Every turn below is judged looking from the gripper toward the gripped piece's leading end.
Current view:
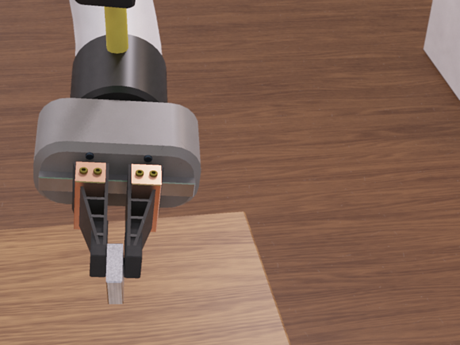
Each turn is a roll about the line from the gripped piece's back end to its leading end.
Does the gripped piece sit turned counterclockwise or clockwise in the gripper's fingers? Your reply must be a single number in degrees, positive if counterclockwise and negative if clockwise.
-5
